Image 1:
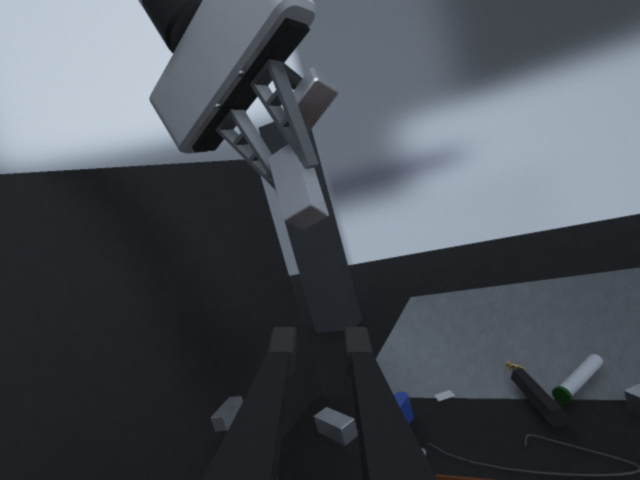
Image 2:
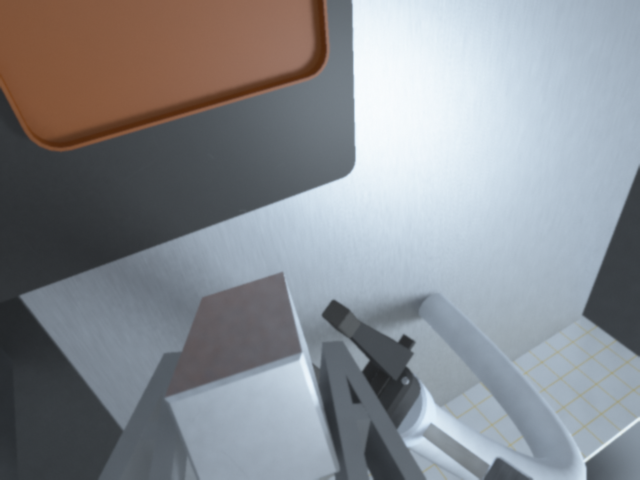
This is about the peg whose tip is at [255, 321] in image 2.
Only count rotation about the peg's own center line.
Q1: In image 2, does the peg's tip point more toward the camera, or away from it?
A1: Away
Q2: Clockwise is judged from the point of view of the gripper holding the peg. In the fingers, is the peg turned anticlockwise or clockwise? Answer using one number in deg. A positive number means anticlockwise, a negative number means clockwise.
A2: 16
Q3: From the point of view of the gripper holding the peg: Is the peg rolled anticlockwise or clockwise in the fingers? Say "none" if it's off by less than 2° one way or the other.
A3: Anticlockwise
